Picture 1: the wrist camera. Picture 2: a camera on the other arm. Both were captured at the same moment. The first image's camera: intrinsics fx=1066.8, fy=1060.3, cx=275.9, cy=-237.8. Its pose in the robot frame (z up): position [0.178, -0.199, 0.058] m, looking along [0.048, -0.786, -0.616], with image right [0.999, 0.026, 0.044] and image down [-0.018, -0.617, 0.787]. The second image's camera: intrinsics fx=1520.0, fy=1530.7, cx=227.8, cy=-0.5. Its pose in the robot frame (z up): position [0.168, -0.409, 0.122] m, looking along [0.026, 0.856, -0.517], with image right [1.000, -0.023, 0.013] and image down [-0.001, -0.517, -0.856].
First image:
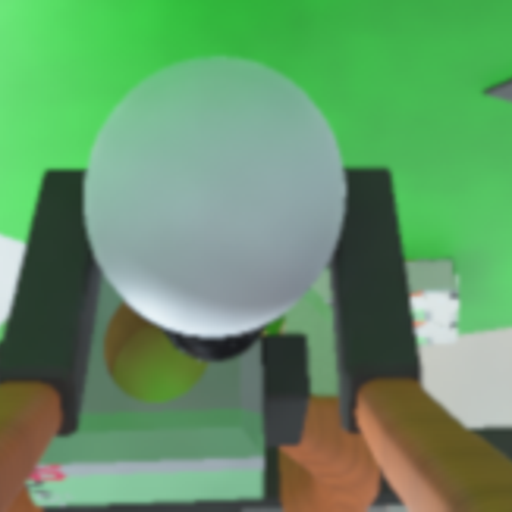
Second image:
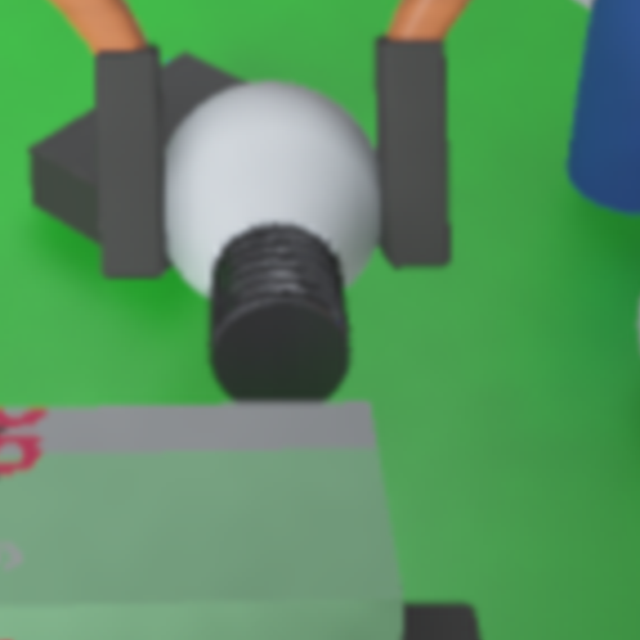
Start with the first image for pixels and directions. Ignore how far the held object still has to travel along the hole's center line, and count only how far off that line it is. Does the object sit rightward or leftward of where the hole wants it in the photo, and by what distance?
Rightward, 6.5 mm
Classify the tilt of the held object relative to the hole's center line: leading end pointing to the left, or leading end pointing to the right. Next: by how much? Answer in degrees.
1 degree left
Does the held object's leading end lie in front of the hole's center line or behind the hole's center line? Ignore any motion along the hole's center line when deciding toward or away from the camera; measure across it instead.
in front
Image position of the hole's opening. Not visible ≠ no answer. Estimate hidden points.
[158, 341]
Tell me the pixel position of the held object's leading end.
[215, 302]
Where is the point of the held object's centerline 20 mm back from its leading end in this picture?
[215, 218]
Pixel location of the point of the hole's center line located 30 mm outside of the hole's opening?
[140, 230]
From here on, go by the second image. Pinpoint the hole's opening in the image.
[198, 512]
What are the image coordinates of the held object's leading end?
[280, 359]
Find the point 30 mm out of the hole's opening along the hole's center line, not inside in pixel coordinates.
[196, 278]
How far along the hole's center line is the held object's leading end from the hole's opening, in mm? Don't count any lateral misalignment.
15.7 mm
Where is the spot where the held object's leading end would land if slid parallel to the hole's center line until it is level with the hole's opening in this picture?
[292, 494]
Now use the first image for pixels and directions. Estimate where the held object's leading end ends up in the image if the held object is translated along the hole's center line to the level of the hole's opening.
[218, 354]
